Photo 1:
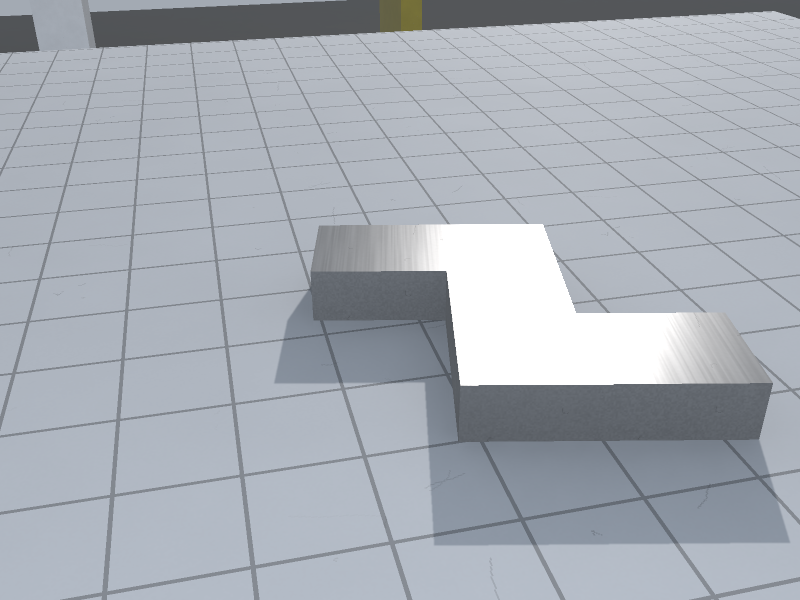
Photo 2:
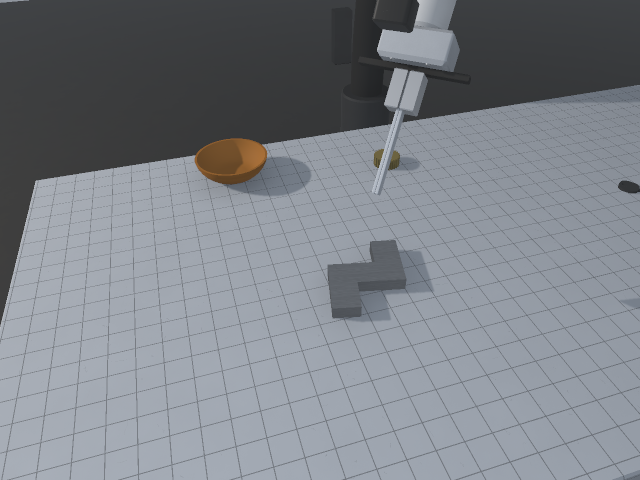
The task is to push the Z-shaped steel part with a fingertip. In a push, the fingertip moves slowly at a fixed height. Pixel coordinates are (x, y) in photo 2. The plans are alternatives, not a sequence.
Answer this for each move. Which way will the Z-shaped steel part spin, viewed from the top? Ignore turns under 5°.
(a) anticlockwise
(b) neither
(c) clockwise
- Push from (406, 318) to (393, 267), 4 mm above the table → a
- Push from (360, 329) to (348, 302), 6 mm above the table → c
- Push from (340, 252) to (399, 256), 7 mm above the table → c
